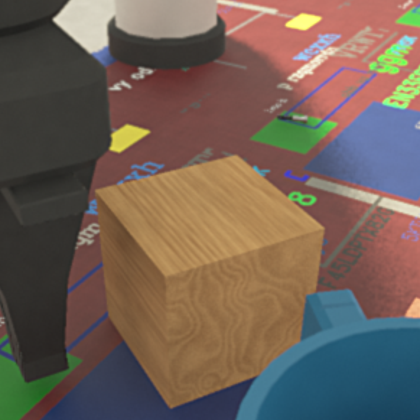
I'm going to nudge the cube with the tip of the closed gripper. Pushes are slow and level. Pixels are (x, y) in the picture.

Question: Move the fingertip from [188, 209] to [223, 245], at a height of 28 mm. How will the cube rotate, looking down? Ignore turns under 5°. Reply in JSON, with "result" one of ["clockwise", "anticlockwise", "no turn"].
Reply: {"result": "clockwise"}
